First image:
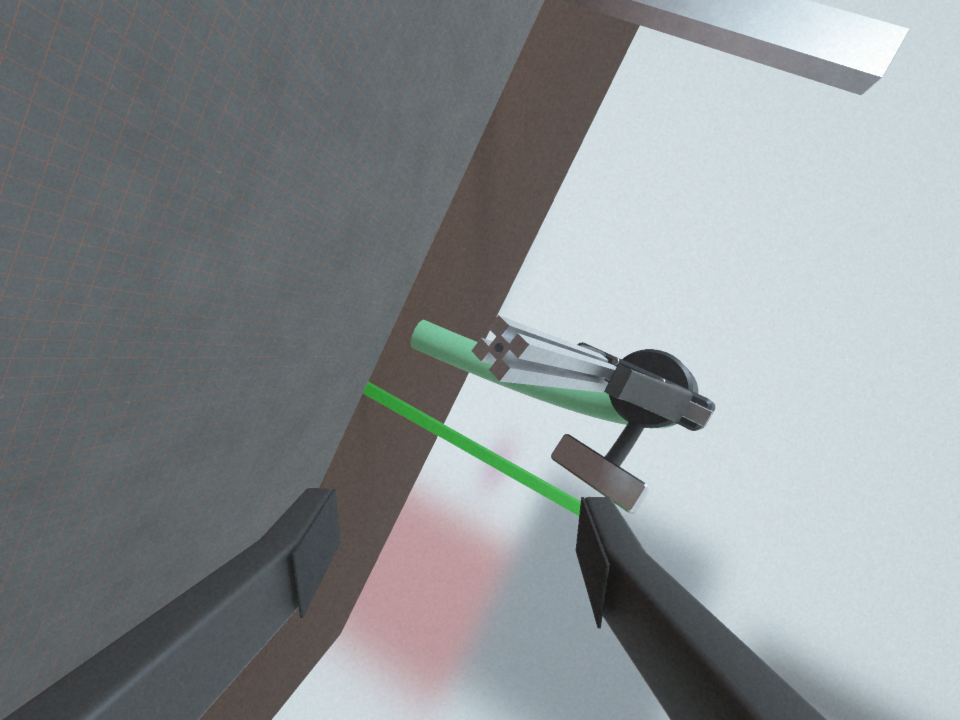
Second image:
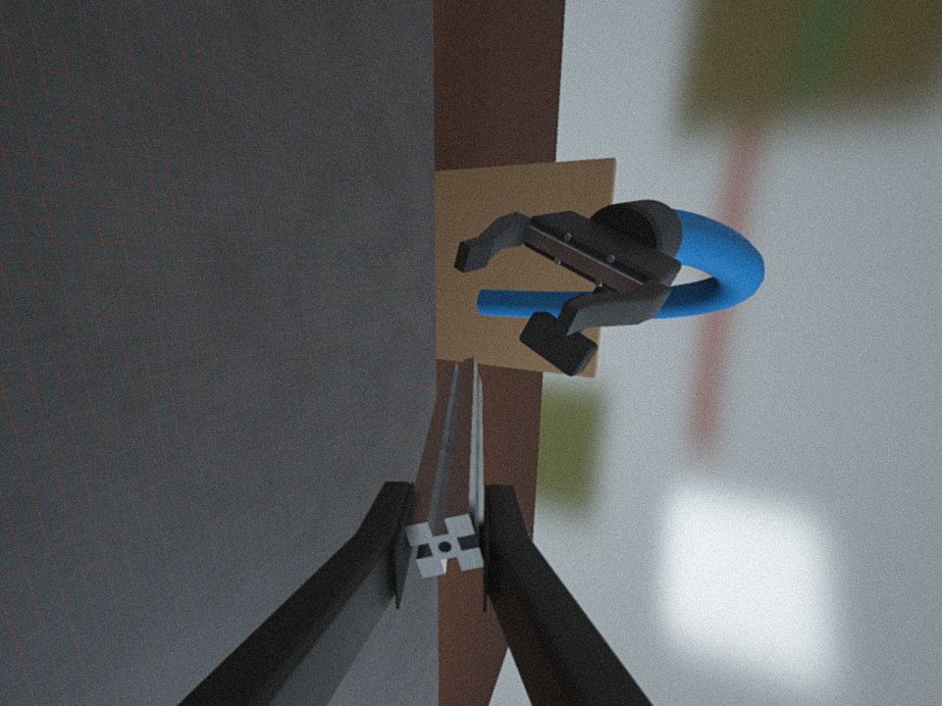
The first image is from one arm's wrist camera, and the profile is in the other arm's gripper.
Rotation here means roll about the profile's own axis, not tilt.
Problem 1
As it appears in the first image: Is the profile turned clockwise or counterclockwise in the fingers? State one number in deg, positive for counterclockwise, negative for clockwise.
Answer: -15.7
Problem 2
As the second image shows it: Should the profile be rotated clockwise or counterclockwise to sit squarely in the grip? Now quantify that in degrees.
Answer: 15.7 degrees clockwise
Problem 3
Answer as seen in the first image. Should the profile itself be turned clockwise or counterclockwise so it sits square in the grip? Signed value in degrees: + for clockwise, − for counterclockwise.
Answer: -15.7
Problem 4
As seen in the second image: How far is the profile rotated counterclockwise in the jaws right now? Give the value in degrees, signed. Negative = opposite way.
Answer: 15.7
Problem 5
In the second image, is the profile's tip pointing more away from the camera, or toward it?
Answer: away
